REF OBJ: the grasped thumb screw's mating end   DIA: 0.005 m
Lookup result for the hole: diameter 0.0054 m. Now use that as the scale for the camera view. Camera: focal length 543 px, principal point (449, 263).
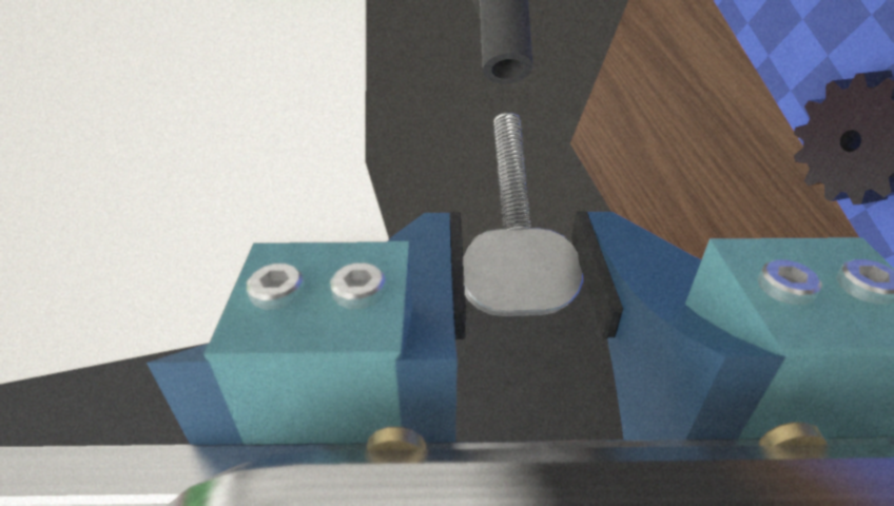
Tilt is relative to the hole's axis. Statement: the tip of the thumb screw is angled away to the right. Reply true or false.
false
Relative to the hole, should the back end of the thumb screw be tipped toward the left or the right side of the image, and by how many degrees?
Toward the left side, 2 degrees
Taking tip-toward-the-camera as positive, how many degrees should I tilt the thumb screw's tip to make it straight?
2 degrees
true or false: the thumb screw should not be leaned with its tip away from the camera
true
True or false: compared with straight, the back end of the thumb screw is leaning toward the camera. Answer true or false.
true
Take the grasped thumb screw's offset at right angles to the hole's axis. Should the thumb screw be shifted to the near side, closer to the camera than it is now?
Yes
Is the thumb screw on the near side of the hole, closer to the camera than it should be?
No
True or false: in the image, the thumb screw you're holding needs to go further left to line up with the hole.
False
